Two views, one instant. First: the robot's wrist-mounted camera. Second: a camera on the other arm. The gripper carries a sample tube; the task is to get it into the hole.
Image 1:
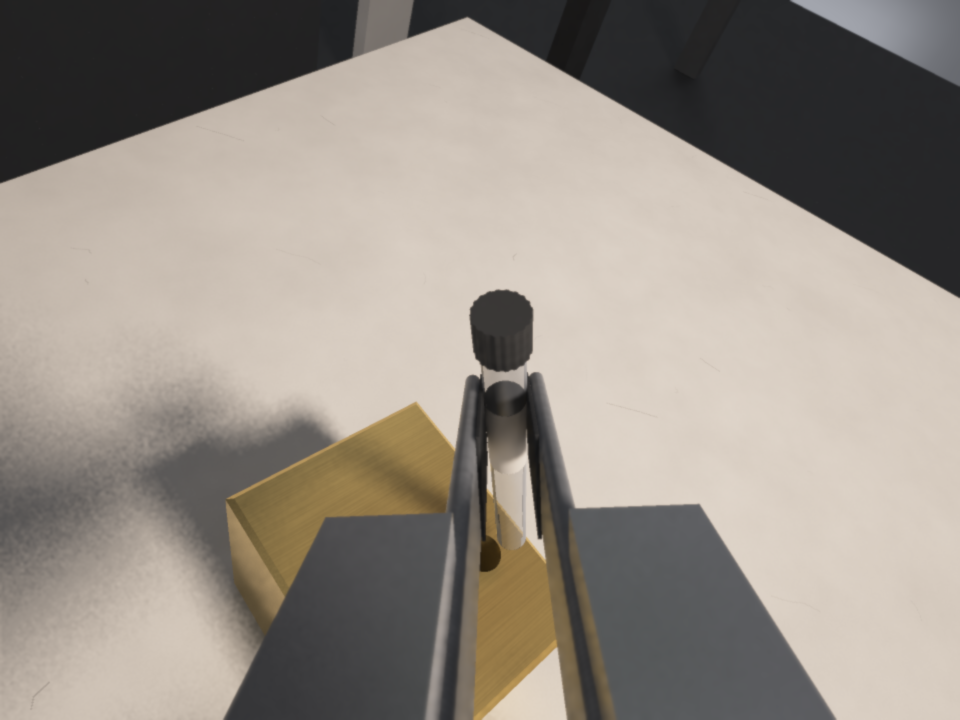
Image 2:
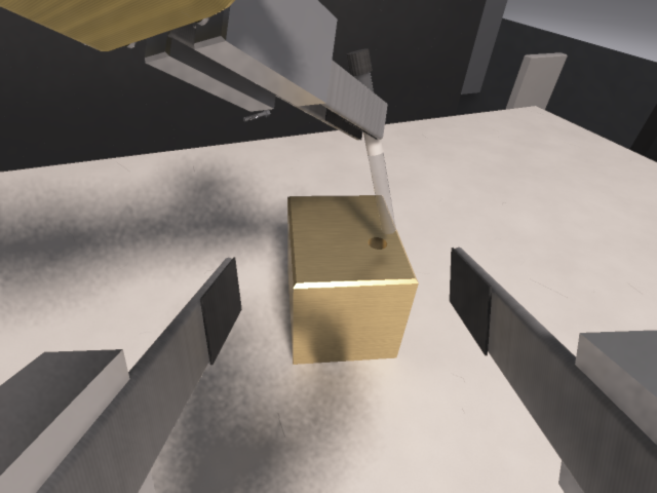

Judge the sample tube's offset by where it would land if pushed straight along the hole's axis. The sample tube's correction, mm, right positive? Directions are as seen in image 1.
-5.5 mm
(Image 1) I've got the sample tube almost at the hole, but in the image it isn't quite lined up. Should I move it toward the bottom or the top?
bottom
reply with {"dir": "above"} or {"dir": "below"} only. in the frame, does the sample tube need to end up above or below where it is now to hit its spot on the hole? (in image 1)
{"dir": "below"}
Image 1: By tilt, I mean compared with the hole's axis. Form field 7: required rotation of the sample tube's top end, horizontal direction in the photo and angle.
Right, 19°
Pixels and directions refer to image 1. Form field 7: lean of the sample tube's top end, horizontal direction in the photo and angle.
Left, 19°
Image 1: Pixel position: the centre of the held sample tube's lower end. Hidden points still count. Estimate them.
(511, 537)
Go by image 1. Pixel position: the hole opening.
(482, 552)
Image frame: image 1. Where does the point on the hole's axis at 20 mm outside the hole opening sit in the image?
(501, 525)
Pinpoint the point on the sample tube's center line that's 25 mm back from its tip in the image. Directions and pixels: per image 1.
(509, 500)
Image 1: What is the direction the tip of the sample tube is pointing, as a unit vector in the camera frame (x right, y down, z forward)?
[0.06, 0.61, 0.79]
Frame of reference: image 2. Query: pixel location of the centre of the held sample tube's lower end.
(389, 230)
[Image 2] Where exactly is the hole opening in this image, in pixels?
(377, 243)
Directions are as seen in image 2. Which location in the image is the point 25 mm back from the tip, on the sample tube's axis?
(382, 192)
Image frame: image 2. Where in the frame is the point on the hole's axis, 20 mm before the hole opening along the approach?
(382, 216)
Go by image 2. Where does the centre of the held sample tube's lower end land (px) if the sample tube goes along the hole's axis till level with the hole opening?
(386, 246)
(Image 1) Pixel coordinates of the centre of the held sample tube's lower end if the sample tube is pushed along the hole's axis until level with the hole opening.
(499, 552)
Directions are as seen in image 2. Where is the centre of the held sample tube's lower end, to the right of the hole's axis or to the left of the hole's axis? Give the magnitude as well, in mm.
5.4 mm right
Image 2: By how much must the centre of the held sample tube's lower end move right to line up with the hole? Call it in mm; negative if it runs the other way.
-5.4
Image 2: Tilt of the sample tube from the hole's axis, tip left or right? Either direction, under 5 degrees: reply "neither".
right
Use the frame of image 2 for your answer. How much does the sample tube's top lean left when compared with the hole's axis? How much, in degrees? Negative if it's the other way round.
18
